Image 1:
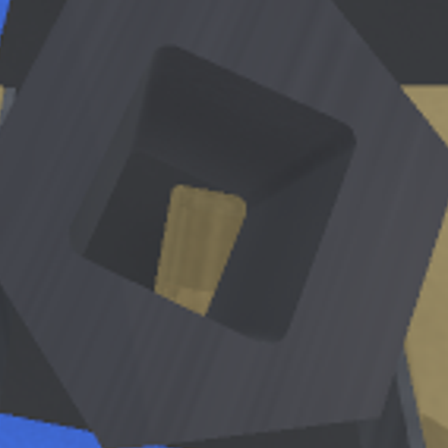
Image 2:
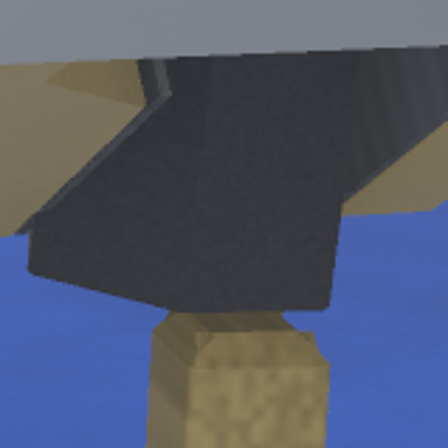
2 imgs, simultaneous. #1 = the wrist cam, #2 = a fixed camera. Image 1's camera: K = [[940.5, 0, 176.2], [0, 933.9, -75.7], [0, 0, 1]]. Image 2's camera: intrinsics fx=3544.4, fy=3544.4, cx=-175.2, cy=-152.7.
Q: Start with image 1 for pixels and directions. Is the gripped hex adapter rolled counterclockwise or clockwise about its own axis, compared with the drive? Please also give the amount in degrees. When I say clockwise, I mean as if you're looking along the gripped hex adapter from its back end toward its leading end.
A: Clockwise, 14°
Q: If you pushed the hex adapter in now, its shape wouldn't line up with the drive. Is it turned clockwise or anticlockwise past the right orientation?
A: It's turned clockwise past it.
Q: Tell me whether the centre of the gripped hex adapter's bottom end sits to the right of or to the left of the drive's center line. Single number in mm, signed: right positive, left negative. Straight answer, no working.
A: -4.5
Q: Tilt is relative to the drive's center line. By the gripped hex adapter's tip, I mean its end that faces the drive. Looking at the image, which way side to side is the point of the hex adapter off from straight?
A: Left
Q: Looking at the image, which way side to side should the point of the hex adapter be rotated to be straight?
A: Right
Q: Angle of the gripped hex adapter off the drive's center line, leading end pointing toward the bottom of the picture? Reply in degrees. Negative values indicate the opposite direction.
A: 0
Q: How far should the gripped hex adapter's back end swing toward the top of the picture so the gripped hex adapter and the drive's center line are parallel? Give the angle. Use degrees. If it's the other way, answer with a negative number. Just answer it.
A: 0
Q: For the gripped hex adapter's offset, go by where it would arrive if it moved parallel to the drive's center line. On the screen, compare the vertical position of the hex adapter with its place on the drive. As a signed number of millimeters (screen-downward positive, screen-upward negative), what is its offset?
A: -1.1 mm
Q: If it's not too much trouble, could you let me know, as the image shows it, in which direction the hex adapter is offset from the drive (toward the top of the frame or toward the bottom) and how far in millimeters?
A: Toward the top of the frame, 1.1 mm
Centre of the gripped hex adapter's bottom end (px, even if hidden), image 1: (164, 236)
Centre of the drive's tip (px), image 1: (222, 254)
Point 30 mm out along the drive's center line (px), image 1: (255, 217)
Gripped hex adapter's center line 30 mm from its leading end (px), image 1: (210, 192)
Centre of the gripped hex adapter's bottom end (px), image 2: (174, 273)
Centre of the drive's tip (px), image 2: (241, 319)
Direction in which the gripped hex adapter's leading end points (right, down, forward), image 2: [-0.11, 0.99, 0.11]
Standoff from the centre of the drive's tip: 3.0 mm
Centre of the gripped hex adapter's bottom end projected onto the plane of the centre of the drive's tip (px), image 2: (171, 319)
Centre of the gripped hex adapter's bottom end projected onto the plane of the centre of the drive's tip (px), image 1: (164, 239)
